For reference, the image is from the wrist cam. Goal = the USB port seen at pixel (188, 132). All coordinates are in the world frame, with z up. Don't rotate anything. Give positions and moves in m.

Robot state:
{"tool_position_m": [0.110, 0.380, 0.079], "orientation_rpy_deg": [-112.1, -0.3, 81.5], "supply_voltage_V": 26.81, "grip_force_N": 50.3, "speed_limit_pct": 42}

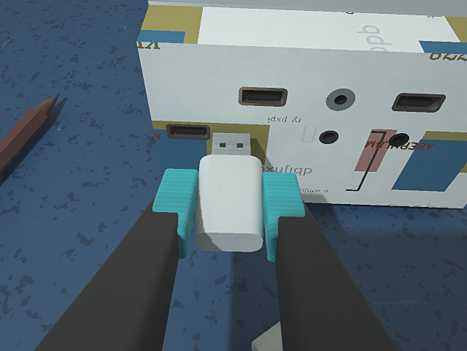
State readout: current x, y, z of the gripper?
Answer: [0.110, 0.380, 0.079]
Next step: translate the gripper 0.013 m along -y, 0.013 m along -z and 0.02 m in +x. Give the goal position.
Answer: [0.130, 0.367, 0.066]
